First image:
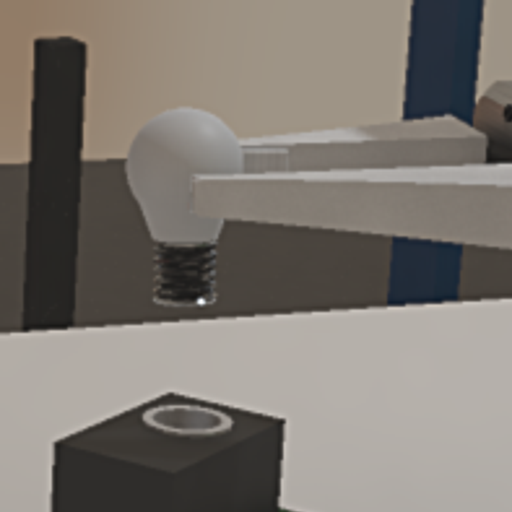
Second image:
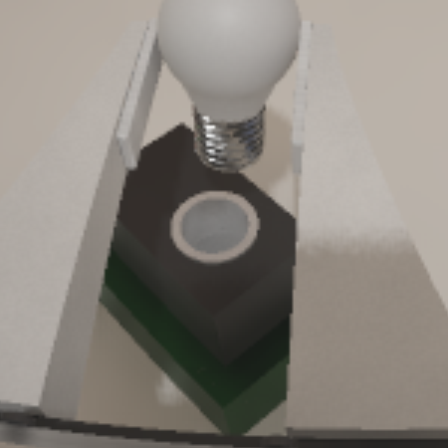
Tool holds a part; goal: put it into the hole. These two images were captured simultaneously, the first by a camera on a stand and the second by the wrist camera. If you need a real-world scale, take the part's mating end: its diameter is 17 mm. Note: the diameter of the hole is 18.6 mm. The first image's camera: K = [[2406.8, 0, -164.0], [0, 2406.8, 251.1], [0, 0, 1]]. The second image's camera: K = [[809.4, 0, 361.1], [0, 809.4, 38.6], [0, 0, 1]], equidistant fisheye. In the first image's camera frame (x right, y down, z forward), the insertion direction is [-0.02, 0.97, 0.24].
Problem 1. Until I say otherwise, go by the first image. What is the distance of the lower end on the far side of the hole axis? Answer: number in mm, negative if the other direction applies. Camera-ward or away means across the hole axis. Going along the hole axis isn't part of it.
6

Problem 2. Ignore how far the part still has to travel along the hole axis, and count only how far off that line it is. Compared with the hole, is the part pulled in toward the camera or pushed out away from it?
Pushed out

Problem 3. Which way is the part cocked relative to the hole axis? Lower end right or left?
Right

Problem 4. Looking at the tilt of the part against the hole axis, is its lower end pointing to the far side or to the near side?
Near side

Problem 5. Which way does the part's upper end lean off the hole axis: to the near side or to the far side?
Far side

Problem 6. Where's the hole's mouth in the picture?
[187, 419]

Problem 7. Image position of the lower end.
[185, 300]

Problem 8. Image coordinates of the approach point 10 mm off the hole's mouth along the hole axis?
[189, 383]

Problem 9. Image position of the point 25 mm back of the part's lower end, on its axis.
[184, 207]

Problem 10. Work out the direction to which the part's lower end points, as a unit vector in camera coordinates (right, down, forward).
[0.03, 0.98, 0.17]

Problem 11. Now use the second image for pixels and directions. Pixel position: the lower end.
[229, 147]

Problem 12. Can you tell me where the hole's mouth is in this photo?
[214, 225]

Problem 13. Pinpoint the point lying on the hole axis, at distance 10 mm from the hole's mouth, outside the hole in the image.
[210, 202]

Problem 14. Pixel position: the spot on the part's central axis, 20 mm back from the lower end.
[229, 85]

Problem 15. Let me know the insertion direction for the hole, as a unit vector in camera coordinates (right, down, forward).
[-0.03, 0.76, 0.65]

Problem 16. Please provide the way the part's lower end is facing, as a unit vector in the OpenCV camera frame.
[-0.10, 0.78, 0.62]

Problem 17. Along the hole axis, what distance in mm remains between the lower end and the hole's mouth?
31 mm

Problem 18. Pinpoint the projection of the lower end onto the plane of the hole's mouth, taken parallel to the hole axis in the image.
[240, 223]

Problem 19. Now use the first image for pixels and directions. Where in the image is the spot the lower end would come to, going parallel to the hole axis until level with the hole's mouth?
[178, 411]
